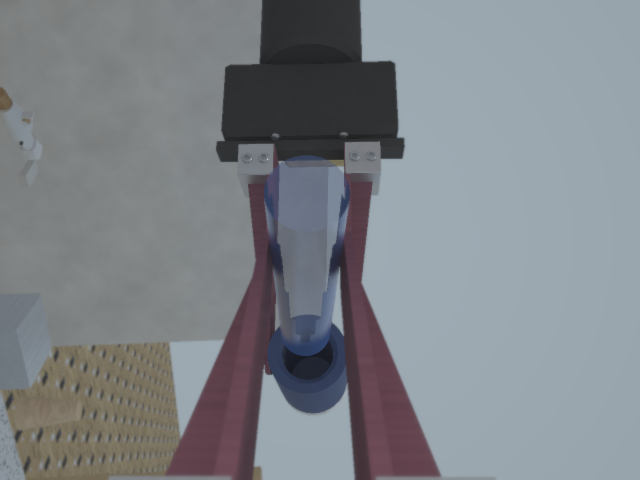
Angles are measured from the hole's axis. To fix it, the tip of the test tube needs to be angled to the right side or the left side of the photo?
It needs to be angled to the right side.
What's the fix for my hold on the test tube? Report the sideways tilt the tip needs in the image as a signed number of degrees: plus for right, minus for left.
4°
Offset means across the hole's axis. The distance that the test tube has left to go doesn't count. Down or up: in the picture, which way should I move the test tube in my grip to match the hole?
down
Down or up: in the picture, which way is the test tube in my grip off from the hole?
up
